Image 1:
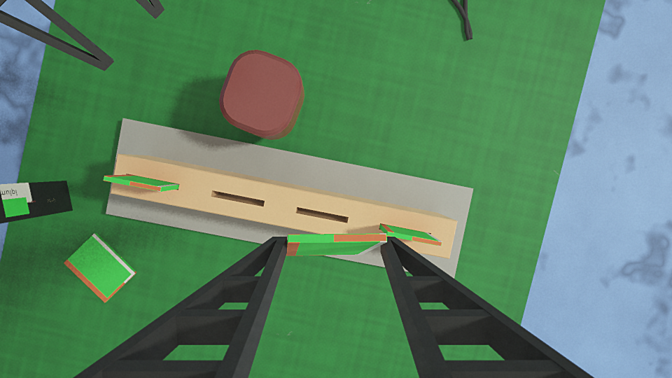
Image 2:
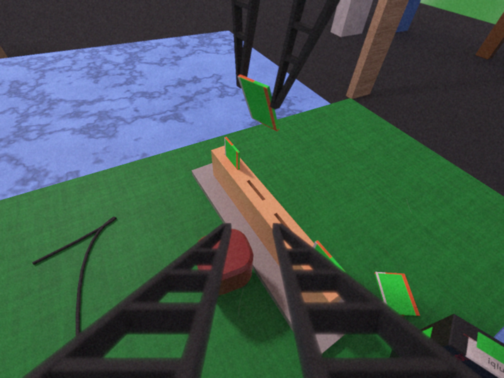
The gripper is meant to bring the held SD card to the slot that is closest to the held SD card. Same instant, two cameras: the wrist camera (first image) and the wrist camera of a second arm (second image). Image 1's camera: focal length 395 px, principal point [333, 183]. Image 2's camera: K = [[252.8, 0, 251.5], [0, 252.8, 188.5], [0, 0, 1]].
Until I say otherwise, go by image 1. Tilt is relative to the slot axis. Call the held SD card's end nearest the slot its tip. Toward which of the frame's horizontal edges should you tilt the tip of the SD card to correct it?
Toward the top edge

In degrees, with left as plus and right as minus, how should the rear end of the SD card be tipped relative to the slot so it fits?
+6°

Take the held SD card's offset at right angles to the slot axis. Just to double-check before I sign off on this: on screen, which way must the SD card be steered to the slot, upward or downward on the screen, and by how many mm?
Upward, 4.0 mm

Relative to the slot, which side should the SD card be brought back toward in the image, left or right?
Left

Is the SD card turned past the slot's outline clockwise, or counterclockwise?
counterclockwise

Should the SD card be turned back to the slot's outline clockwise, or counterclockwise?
clockwise

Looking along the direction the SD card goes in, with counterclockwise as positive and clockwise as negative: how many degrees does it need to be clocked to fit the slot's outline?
-11°
